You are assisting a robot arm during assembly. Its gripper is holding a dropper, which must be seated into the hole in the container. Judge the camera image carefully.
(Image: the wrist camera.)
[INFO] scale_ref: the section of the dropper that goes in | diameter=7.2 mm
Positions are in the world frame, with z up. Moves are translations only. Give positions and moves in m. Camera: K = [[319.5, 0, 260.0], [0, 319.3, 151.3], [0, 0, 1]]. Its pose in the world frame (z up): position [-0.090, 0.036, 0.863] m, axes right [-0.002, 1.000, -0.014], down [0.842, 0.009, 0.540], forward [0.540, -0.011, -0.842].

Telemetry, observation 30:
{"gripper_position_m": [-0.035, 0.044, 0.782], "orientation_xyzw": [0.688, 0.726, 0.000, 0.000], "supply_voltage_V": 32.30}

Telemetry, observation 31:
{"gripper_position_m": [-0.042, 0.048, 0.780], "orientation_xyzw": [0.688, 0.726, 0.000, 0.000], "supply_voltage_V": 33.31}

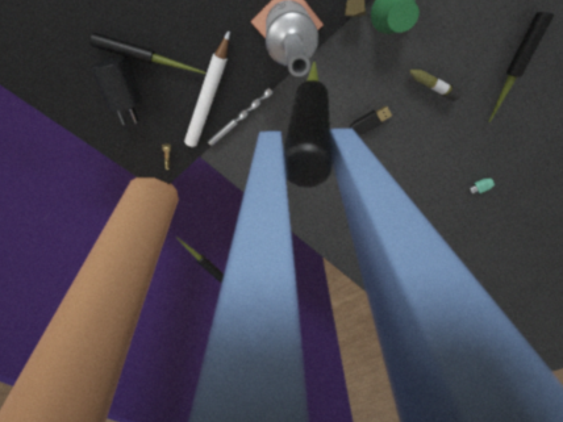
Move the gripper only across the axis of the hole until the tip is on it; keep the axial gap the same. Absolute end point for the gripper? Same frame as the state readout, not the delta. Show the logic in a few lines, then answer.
Now at [-0.042, 0.048, 0.780]
Move by [0.005, -0.007, 0.000]
x: -0.042 + 0.005 = -0.037
y: 0.048 - 0.007 = 0.041
z: 0.780 + 0.000 = 0.780
Final answer: [-0.037, 0.041, 0.780]
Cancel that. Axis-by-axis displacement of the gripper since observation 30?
[-0.007, 0.004, -0.002]
